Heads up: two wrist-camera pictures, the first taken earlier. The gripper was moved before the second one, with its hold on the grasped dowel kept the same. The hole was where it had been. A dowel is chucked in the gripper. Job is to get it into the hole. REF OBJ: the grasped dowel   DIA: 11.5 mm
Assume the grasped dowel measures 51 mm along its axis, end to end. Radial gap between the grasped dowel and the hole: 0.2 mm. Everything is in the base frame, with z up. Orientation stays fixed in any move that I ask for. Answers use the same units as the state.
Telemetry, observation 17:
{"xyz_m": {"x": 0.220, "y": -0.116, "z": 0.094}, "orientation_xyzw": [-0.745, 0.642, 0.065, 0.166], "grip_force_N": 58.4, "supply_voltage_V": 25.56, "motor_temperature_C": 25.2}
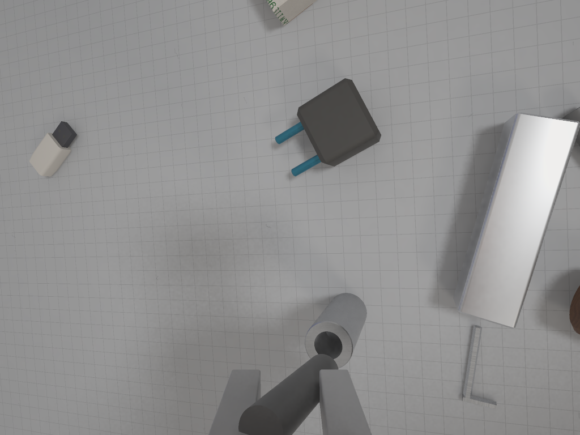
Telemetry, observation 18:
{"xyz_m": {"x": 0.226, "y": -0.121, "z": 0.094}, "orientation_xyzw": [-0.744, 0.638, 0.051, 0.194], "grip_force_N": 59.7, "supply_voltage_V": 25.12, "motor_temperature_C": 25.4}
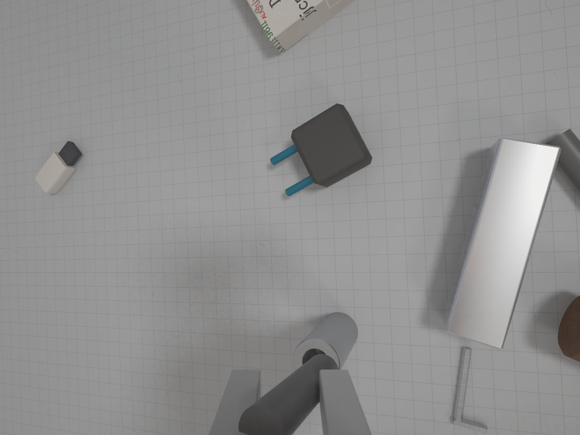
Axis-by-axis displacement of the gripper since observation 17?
{"x": 0.006, "y": -0.005, "z": 0.000}
